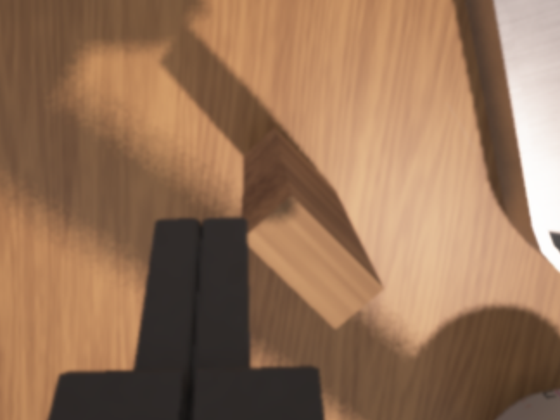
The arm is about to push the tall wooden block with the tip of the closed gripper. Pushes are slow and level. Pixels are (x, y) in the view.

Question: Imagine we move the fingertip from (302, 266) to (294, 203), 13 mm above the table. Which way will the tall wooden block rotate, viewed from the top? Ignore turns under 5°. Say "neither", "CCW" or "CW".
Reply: CCW
